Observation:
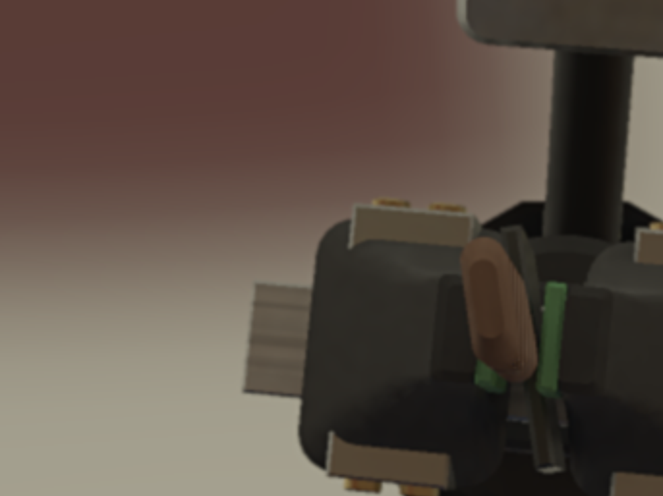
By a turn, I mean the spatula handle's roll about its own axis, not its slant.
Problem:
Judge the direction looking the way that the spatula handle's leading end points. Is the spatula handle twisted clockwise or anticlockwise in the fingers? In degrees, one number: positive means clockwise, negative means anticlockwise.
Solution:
14

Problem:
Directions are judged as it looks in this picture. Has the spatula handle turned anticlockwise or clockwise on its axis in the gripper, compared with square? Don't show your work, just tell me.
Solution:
Anticlockwise

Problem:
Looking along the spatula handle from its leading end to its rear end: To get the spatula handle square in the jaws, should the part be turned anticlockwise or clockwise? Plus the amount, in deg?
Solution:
Clockwise, 14°
